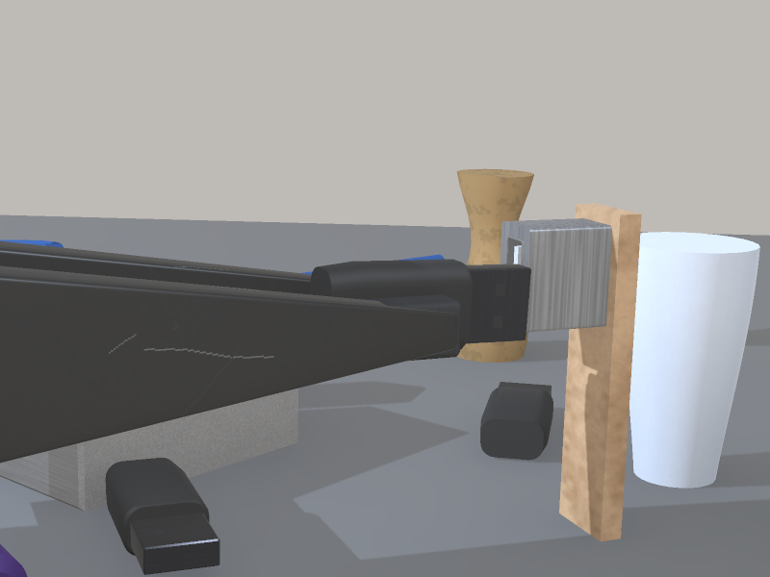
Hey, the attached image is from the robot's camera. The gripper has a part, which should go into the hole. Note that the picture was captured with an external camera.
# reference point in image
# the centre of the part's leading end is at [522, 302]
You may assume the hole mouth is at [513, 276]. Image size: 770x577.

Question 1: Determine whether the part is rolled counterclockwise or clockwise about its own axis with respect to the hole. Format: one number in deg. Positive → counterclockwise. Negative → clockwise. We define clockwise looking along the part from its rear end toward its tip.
0
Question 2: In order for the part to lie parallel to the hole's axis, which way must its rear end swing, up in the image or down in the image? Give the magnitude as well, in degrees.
Down, 1°
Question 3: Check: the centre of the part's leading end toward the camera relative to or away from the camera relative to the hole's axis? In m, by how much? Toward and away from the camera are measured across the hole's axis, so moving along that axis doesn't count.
Toward, 0.0033 m
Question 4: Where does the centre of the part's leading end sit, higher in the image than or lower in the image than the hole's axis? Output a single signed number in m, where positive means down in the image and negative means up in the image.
0.0043
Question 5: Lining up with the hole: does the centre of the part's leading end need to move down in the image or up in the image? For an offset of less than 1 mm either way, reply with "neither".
Up
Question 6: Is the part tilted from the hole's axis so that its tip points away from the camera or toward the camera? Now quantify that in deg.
Away, 4°
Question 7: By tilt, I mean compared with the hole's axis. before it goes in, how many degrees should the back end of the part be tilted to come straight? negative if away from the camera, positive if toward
-4°
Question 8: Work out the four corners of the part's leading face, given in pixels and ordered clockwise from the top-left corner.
[517, 263], [532, 268], [526, 340], [512, 334]
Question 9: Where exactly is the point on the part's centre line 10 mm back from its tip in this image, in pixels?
[468, 304]
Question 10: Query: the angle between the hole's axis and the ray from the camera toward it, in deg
62°
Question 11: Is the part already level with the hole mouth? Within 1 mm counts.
Yes
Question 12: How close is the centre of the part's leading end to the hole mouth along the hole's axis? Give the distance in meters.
0.0005 m
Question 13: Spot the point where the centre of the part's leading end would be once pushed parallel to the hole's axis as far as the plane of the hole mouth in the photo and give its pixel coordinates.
[524, 301]
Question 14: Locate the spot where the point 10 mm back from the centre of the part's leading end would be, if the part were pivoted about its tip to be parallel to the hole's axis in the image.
[467, 305]
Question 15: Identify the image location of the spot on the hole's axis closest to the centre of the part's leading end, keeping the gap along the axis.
[511, 276]
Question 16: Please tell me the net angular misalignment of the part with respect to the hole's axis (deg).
4°
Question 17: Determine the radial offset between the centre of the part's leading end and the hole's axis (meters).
0.0054 m
